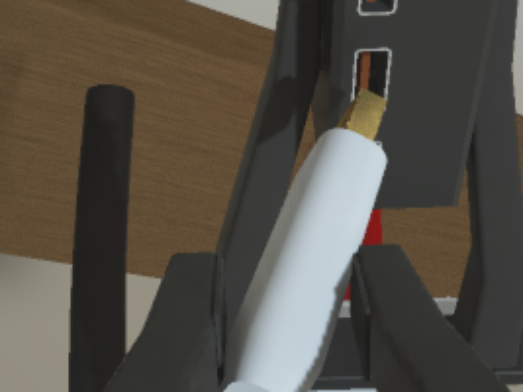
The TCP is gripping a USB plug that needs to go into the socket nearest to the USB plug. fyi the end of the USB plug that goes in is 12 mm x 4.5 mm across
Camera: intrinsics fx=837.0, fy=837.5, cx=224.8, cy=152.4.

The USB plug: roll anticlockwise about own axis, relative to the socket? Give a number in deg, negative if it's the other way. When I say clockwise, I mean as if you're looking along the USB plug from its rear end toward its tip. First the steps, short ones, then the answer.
Across its tip, its midline runs from (345, 111) to (371, 124)
Matched to the socket, that would run from (344, 115) to (372, 120)
So it's rolled about 22° clockwise
Answer: -22
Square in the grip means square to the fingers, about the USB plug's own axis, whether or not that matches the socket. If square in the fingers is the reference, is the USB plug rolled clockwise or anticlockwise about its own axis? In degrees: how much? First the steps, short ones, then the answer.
Across its tip, its midline runs from (345, 111) to (371, 124)
Square in the fingers, that would run from (344, 115) to (372, 120)
So it's rolled about 23° clockwise
Answer: clockwise, 23 degrees
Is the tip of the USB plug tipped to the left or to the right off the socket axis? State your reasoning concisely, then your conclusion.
Tip at (358, 117)
30 mm back along its center line: (305, 261)
If it were straight, that would be at (386, 267)
The difference has a component of 77.7 px to the left
At about 7.64 px/mm, that's 77.7 / 7.64 = 10.2 mm
Its rear end leans asin(10.2 / 30) = 20° that way, so its tip points to the right
Answer: right
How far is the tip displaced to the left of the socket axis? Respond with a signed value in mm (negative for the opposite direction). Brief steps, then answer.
Tip at (358, 117), socket at (370, 81)
Gap along the axis ≈ 8.5 mm
Pushed straight in, it lands at (352, 84)
Its miss has a component of 18.4 px to the left
Scale that way ≈ 6.19 px/mm
Offset = 18.4 / 6.19 = 3.0 mm
Answer: +3.0
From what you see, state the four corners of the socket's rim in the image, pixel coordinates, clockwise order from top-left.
(357, 51), (389, 50), (383, 110), (353, 111)
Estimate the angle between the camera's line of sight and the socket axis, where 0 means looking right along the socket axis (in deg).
39 degrees
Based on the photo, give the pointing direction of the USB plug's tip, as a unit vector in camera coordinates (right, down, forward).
[0.34, -0.66, 0.67]
